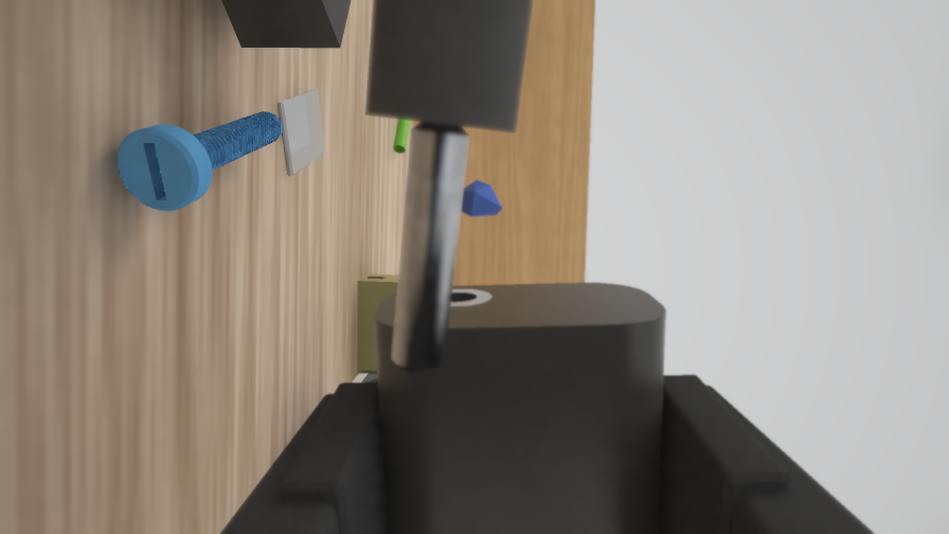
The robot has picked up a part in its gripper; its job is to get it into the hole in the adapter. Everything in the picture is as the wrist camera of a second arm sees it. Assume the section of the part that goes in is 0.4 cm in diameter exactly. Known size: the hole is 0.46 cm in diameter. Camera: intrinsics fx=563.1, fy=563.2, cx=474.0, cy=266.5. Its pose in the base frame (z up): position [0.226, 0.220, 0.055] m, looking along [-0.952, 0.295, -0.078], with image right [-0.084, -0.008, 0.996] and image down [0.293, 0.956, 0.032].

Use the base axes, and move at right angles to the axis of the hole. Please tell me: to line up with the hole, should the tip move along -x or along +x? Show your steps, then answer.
Move right ≈ 3.9 mm, along [-0.16, -0.03, 0.99]
Move to the far side ≈ 21.7 mm, along [-0.98, 0.10, -0.15]
x: 3.9 × -0.16 + 21.7 × -0.98 = -21.9 mm
So: -x

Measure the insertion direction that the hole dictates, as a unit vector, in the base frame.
[0.10, 0.99, 0.04]

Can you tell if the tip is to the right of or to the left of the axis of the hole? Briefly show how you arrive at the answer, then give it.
Tip at (417, 365), hole at (457, 297)
Gap along the axis ≈ 0.4 mm
Pushed straight in, it lands at (417, 369)
Its miss has a component of 41.3 px left
Scale that way ≈ 10.48 px/mm
Offset = 41.3 / 10.48 = 3.9 mm
So: Left

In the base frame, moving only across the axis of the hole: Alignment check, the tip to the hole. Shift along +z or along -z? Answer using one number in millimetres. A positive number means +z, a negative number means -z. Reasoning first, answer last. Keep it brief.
Move right ≈ 3.9 mm, along [-0.16, -0.03, 0.99]
Move to the far side ≈ 21.7 mm, along [-0.98, 0.10, -0.15]
z: 3.9 × 0.99 + 21.7 × -0.15 = 0.6 mm
So: 0.6

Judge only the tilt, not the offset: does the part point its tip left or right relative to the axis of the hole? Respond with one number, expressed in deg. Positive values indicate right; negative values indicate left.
-8

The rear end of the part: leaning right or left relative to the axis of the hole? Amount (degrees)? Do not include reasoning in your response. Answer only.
8° right

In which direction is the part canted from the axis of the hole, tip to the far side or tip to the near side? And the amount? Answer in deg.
3° to the far side

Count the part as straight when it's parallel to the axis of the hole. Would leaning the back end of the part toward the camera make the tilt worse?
Yes

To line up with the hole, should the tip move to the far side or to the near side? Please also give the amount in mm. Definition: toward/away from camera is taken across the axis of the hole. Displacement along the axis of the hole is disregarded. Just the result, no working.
21.7 mm to the far side

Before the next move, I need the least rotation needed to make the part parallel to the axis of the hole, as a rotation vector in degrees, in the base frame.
[8, -1, -2]

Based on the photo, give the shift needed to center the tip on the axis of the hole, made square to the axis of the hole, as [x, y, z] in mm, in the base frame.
[-22.0, 2.2, 0.6]

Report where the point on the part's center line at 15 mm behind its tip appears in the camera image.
(437, 167)

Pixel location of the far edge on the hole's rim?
(456, 292)

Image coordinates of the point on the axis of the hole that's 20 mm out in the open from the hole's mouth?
(451, 117)

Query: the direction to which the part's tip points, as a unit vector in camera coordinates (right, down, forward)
[-0.12, 0.96, 0.24]
